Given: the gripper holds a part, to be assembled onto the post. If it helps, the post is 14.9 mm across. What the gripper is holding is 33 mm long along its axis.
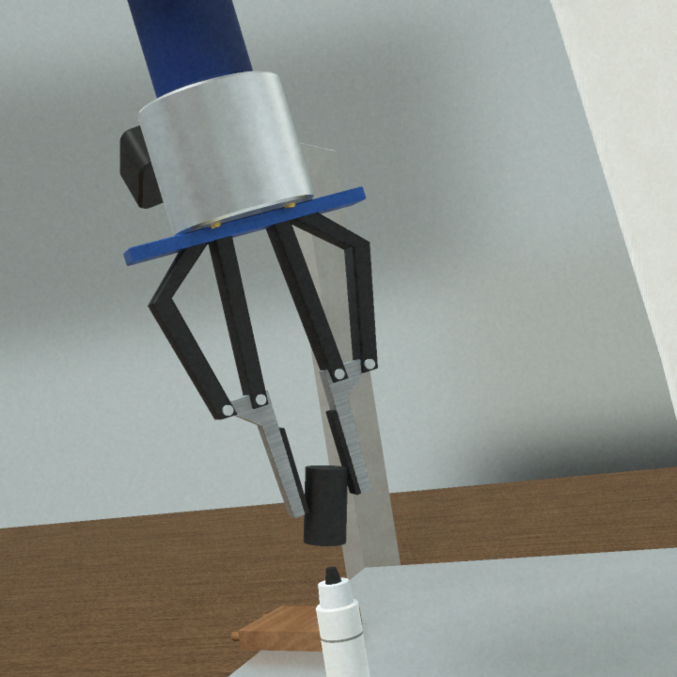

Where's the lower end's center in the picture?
[324, 542]
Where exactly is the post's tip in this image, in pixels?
[331, 567]
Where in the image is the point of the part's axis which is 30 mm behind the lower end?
[326, 474]
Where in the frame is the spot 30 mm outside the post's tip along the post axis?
[320, 499]
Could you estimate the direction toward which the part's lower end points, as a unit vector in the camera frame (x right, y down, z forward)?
[-0.03, 1.00, -0.02]
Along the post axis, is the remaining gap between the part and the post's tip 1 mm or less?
No
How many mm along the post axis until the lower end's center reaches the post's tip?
10 mm
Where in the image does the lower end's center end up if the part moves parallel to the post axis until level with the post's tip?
[328, 565]
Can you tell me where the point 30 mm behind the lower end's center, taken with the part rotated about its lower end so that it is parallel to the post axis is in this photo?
[314, 475]
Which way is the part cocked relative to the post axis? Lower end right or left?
Left
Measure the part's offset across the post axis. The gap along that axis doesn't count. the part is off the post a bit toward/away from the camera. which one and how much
away, 6 mm
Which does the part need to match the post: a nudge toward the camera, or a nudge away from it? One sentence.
It needs a nudge toward the camera.
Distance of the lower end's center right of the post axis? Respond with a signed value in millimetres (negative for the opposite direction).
-1
